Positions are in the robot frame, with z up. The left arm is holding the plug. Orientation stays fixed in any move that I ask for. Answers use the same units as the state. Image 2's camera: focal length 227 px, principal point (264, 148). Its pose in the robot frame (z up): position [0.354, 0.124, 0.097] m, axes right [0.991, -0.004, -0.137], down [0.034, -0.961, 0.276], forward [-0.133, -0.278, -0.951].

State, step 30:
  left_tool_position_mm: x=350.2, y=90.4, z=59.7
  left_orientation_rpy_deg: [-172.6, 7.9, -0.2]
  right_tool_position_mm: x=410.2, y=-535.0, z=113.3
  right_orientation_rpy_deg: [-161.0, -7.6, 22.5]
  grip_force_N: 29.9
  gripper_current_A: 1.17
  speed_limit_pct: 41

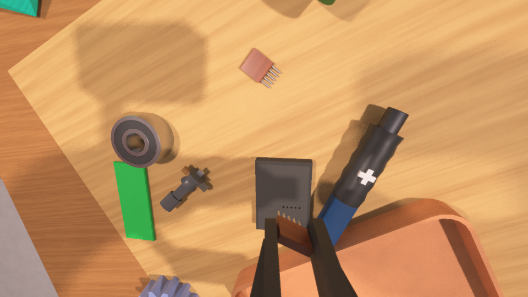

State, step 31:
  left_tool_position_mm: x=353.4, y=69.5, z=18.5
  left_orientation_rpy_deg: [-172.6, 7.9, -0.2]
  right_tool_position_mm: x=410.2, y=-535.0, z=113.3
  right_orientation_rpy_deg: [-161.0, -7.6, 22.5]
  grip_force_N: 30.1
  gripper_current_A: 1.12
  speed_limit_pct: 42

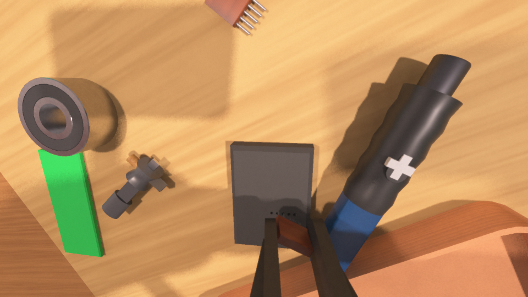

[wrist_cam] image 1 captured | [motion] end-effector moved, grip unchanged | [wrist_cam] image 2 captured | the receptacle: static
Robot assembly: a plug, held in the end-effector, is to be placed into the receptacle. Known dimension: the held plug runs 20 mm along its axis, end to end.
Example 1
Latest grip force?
30.1 N
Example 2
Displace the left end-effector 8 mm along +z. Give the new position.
x=353.4, y=69.5, z=26.5
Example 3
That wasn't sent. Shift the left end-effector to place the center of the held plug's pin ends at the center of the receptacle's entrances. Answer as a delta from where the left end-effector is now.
x=-2.5, y=0.7, z=-0.7
